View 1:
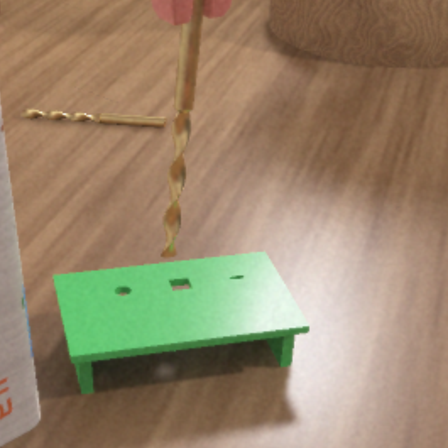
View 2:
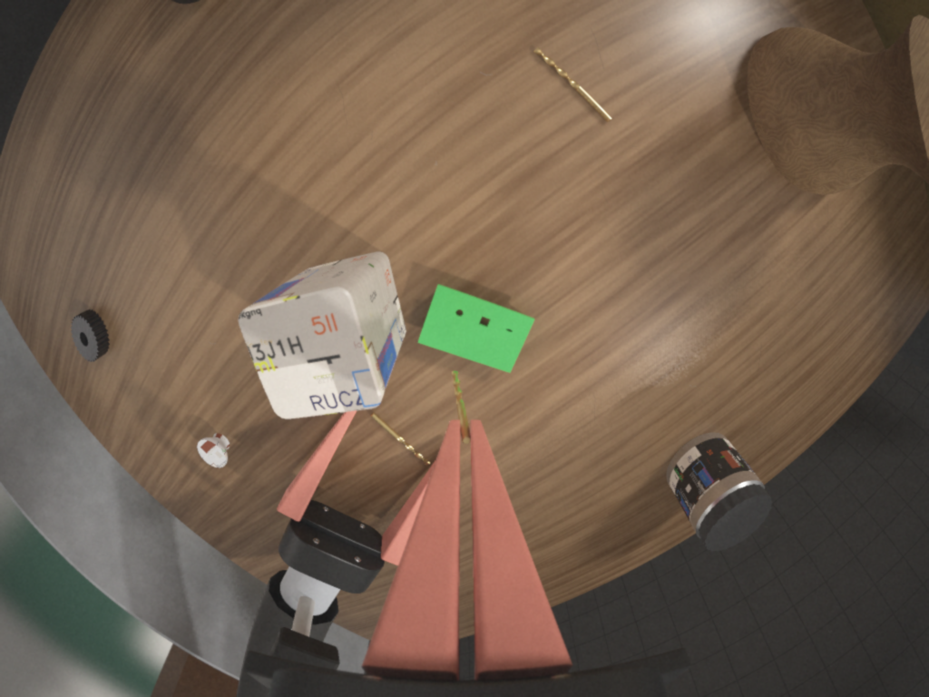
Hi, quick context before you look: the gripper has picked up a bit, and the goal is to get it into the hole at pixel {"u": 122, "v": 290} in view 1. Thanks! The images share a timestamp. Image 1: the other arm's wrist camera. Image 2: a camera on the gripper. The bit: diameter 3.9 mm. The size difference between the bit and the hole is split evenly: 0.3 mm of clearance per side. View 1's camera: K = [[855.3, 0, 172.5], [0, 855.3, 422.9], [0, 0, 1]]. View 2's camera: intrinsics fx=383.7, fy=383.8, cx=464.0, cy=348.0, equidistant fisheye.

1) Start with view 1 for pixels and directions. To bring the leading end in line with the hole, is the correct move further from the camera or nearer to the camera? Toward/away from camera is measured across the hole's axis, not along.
Further

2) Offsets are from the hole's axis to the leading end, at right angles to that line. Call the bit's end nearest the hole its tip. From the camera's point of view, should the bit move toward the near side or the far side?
Toward the far side.

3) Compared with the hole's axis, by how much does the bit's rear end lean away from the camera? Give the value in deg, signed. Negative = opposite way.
2
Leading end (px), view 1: [168, 255]
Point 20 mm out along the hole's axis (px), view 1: [119, 220]
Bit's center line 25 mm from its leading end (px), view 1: [179, 143]
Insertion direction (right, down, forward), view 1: [0.00, 0.75, 0.66]
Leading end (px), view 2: [455, 372]
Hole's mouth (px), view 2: [459, 313]
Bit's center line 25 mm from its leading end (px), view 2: [459, 397]
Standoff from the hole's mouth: 23 mm
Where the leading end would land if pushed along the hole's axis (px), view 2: [455, 353]
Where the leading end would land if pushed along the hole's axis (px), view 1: [168, 342]

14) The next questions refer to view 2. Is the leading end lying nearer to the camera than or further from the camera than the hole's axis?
Further

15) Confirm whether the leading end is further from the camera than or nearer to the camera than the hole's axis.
Further
